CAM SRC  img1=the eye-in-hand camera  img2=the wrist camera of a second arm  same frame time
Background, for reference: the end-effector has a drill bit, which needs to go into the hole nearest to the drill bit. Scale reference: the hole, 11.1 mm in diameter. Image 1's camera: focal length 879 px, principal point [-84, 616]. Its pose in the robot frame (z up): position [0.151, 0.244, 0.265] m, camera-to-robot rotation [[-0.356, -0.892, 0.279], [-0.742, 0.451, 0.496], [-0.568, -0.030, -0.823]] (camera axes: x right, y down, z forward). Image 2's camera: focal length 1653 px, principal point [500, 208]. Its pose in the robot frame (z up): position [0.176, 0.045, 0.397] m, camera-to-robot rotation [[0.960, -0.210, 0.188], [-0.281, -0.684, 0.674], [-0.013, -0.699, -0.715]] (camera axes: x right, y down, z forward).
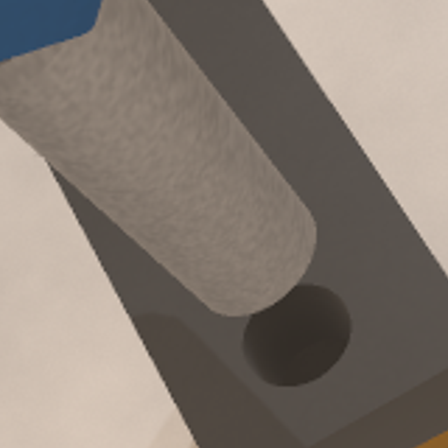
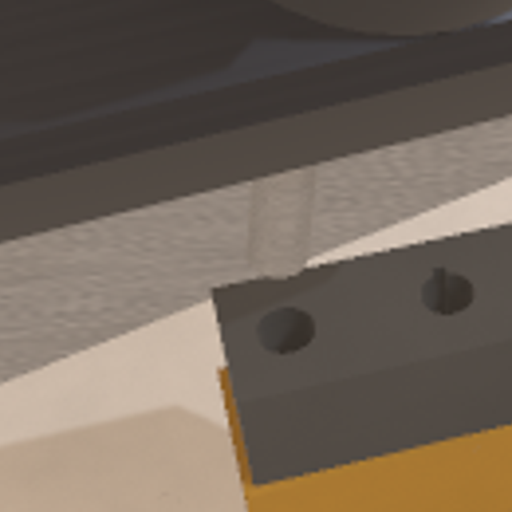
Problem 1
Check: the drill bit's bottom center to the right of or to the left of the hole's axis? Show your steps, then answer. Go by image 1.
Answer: Bottom at [258, 262], hole at [295, 335]
Gap along the axis ≈ 19.7 mm
Pushed straight in, it lands at [303, 327]
Its miss has a component of 8.4 px to the right
Scale that way ≈ 10.02 px/mm
Offset = 8.4 / 10.02 = 0.8 mm
Answer: Right

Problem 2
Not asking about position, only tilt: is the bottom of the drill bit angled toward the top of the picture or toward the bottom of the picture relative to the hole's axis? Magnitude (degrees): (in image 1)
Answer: Down, 8°

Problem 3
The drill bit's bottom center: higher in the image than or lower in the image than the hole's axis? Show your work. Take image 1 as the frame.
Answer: Bottom at [258, 262], hole at [295, 335]
Gap along the axis ≈ 19.7 mm
Pushed straight in, it lands at [303, 327]
Its miss has a component of 6.3 px toward the top of the picture
Scale that way ≈ 9.08 px/mm
Offset = 6.3 / 9.08 = 0.7 mm
Answer: Higher

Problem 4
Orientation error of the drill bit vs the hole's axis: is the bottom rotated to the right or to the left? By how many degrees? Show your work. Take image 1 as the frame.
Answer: Bottom at [258, 262]
30 mm back along its center line: [69, 58]
If it were straight, that would be at [138, 87]
The difference has a component of 78.6 px to the left
At about 15.85 px/mm, that's 78.6 / 15.85 = 5.0 mm
Its upper end leans asin(5.0 / 30) = 10° that way, so its bottom points to the right
Answer: Right, 10°
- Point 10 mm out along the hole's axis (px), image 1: [273, 306]
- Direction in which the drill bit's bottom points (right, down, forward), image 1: [0.69, 0.17, 0.70]
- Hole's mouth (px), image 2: [285, 330]
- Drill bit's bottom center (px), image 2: [276, 261]
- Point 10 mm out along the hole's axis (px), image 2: [279, 294]
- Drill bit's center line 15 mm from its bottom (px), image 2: [282, 194]
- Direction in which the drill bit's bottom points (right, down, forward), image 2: [-0.15, 0.78, 0.60]
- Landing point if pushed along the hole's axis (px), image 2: [288, 334]
